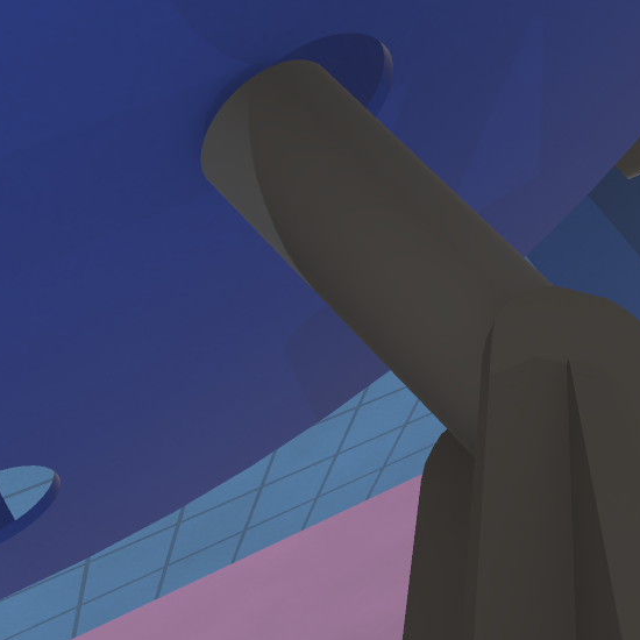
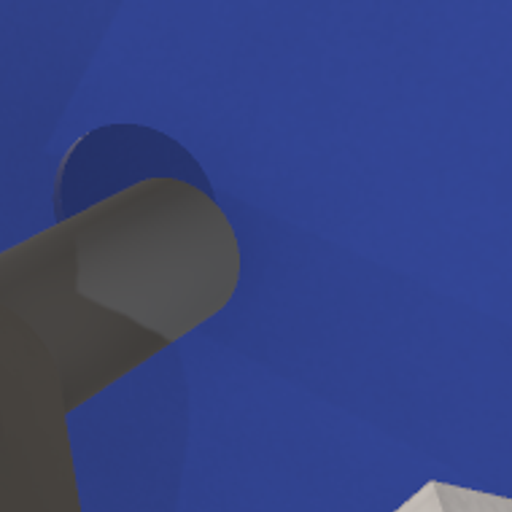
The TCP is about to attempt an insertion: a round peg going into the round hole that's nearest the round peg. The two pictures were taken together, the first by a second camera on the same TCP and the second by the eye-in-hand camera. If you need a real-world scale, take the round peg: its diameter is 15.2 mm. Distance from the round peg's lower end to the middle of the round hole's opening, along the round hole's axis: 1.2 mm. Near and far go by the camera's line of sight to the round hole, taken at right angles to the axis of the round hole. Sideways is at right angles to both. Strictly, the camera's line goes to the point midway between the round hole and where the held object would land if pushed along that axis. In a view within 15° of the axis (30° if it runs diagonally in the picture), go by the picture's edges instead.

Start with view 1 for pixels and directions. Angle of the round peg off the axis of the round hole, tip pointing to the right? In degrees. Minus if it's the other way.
-8
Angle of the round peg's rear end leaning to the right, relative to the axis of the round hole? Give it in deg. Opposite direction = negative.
8
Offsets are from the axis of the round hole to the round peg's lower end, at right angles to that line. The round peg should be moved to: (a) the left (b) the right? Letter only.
b
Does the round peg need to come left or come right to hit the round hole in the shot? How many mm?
Right, 4.5 mm
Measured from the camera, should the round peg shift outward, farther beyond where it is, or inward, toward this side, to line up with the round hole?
Outward
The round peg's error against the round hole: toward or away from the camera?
Toward
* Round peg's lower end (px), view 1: (268, 127)
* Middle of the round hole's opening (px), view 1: (313, 108)
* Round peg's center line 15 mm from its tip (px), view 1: (371, 229)
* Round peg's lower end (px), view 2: (171, 250)
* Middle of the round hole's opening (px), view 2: (132, 211)
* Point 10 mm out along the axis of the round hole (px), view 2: (85, 246)
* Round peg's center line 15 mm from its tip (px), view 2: (82, 303)
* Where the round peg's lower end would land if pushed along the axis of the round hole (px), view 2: (176, 246)
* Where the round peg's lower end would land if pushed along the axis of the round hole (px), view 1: (262, 118)
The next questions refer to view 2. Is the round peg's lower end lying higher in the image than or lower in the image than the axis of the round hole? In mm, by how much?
Lower, 5.5 mm
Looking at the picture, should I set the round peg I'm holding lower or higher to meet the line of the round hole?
higher
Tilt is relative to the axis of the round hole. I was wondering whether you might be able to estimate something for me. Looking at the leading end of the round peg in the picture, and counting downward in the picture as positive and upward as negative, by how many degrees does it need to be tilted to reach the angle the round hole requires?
-5°
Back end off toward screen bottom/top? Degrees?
Toward screen top, 5°
